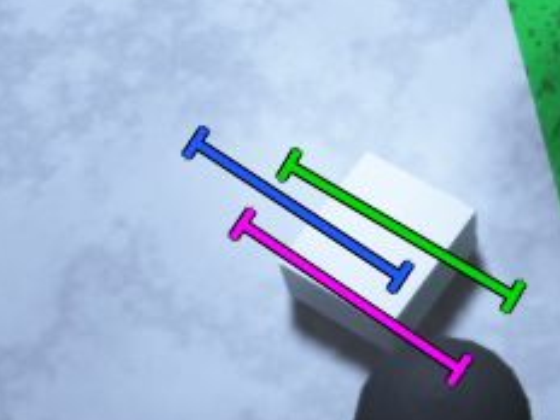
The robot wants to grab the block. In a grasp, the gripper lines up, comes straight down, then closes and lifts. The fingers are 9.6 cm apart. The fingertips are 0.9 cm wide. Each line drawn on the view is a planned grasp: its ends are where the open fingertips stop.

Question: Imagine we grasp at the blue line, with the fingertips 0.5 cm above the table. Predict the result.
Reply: A finger hits the block on the way in.
